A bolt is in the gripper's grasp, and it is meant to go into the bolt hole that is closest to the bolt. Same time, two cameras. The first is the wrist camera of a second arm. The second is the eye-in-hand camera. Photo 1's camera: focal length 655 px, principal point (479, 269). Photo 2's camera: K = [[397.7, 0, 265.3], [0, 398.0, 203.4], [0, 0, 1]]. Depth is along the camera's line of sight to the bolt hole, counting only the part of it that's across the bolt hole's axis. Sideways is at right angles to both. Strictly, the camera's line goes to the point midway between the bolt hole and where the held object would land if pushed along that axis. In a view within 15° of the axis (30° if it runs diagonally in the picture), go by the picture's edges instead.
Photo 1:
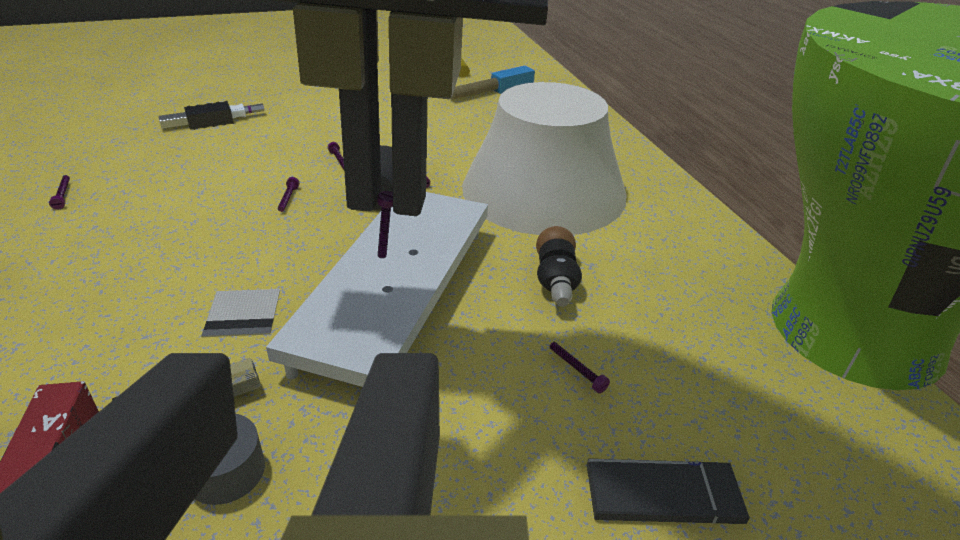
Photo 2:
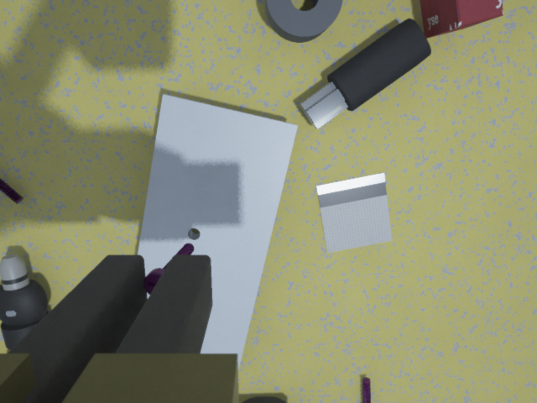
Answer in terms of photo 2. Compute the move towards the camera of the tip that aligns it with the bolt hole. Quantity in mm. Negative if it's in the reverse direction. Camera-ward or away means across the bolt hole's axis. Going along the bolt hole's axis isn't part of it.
-1.9
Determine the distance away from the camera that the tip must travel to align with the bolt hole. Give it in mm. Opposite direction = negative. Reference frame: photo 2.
1.9
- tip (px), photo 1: (381, 256)
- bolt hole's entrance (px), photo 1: (387, 289)
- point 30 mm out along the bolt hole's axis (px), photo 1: (384, 233)
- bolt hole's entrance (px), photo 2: (194, 234)
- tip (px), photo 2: (189, 248)
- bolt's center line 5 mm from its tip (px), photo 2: (184, 252)
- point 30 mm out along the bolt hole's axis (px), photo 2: (180, 264)
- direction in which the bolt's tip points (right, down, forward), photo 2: [0.10, -0.22, 0.97]
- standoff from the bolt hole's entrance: 19.3 mm
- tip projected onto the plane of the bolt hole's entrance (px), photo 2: (196, 230)
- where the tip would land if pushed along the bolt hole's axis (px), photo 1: (384, 291)
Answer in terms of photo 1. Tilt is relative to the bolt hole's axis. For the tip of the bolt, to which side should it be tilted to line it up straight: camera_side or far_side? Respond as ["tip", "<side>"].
["tip", "camera_side"]
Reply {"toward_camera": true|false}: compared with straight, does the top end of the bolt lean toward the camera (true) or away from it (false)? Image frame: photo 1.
{"toward_camera": true}
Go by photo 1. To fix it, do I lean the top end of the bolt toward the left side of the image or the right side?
Left side
